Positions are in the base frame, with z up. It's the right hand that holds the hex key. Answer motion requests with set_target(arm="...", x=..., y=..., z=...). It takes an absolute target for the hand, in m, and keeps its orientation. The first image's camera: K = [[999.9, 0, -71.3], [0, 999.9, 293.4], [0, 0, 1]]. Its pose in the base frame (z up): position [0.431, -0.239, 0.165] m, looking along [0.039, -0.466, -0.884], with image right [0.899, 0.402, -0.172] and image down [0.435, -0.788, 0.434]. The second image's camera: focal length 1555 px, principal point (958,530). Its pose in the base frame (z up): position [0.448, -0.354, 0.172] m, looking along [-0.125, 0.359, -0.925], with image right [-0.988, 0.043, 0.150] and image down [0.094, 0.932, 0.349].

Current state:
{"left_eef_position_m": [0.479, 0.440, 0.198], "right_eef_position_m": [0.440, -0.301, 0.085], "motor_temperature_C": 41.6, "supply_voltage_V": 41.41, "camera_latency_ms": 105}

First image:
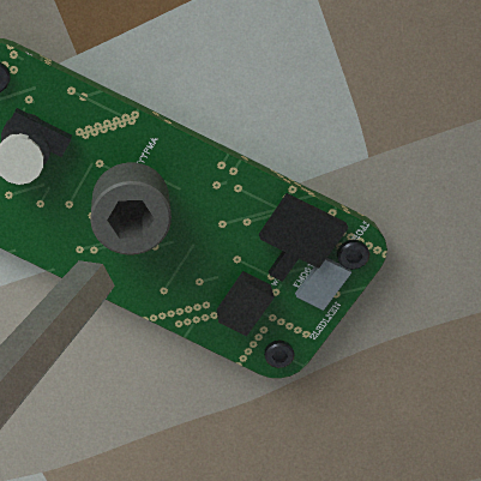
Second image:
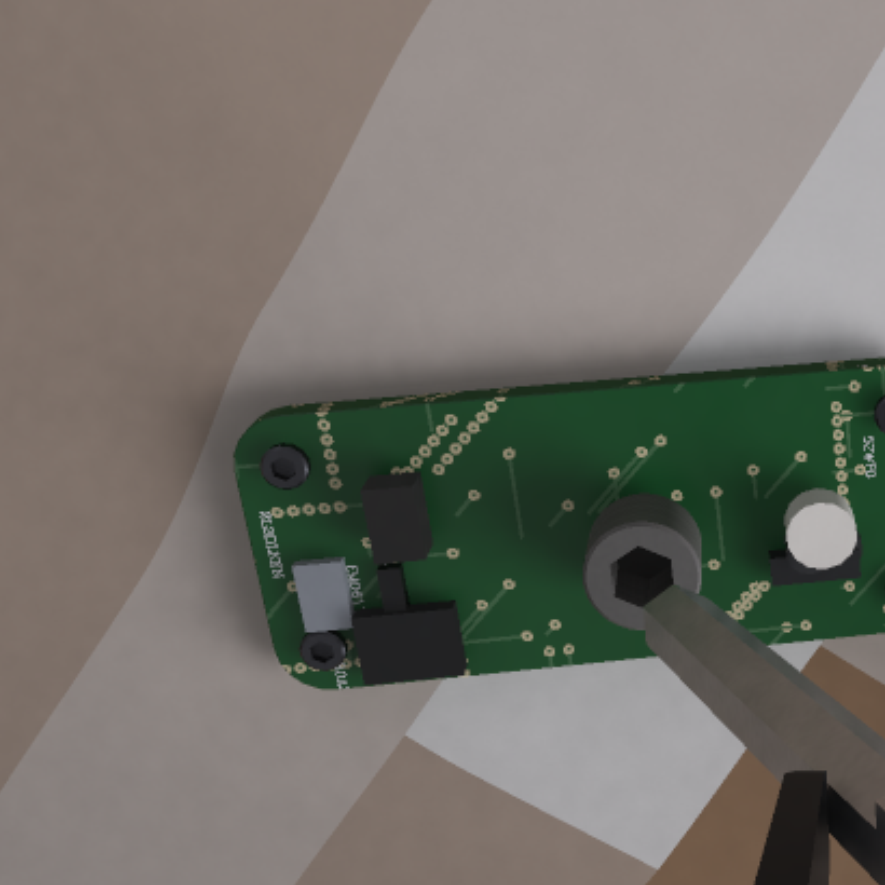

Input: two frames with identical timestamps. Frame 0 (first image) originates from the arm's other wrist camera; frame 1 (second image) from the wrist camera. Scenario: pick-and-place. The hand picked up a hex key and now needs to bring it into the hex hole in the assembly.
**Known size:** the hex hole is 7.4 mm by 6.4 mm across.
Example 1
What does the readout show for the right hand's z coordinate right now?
0.085 m
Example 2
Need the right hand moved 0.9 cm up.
set_target(arm="right", x=0.440, y=-0.301, z=0.094)
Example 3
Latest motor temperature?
41.6 C
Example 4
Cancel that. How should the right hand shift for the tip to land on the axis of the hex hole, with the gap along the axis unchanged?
set_target(arm="right", x=0.444, y=-0.297, z=0.085)
